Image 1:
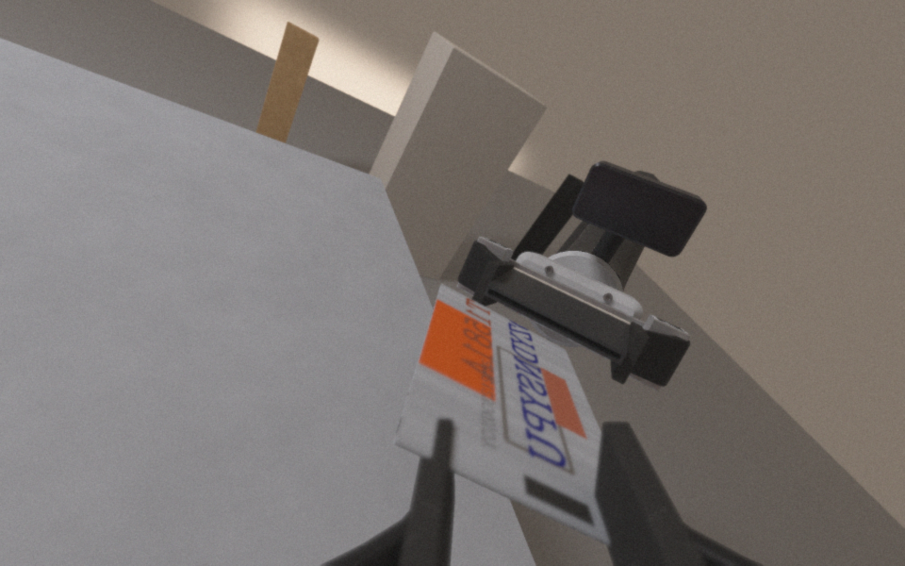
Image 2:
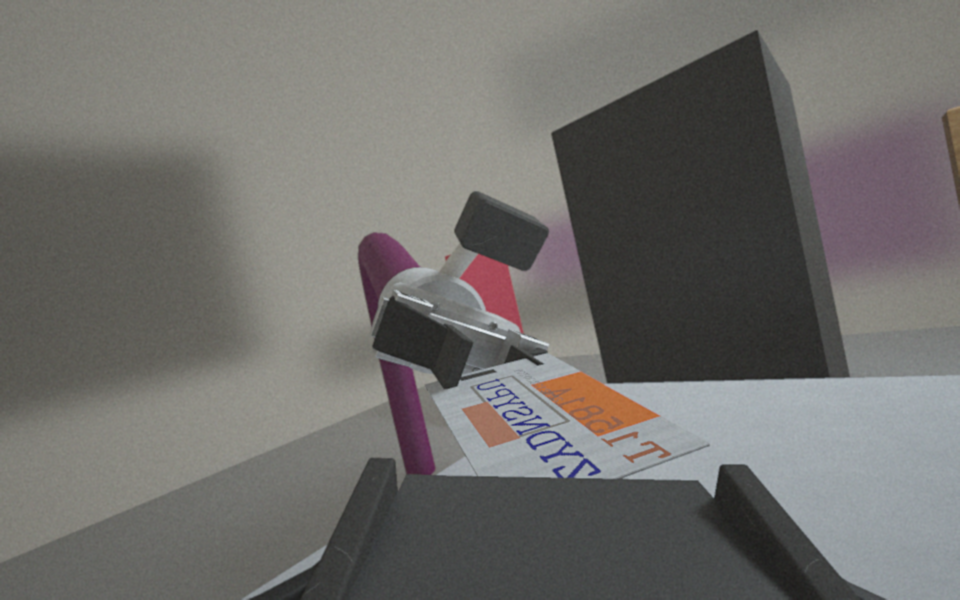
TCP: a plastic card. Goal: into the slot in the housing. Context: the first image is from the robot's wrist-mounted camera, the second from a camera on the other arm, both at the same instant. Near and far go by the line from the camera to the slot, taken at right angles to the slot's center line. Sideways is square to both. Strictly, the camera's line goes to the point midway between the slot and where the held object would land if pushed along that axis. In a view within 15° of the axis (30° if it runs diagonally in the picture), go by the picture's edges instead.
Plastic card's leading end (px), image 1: (504, 318)
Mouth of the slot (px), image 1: (551, 322)
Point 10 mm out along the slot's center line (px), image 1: (545, 330)
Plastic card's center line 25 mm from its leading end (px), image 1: (508, 348)
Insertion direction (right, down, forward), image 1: [0.40, -0.22, 0.89]
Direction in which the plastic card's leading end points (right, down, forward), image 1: [0.05, -0.31, 0.95]
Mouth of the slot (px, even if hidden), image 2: (549, 489)
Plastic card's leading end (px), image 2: (615, 479)
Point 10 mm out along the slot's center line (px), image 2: (545, 465)
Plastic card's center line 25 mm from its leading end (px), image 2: (561, 432)
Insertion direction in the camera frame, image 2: [-0.04, 0.09, -0.99]
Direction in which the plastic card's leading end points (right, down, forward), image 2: [0.33, 0.15, -0.93]
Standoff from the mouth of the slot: 10.2 mm
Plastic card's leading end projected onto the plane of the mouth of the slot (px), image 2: (628, 505)
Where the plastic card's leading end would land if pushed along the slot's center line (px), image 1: (511, 310)
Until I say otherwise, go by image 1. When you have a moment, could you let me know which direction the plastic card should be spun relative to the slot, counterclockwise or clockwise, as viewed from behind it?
Counterclockwise
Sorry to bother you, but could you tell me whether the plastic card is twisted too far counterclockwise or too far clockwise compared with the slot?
Clockwise
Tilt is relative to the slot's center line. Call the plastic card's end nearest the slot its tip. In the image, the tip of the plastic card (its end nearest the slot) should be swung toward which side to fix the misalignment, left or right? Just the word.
right
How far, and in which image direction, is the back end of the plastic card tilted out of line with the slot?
21° to the right
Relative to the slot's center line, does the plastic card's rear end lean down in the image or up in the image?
Down
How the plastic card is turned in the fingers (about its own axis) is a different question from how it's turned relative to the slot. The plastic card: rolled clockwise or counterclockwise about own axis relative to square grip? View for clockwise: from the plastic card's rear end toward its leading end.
Clockwise
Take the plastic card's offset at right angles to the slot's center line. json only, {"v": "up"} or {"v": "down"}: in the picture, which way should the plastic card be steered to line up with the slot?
{"v": "down"}
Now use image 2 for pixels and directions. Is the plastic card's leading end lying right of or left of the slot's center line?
Right
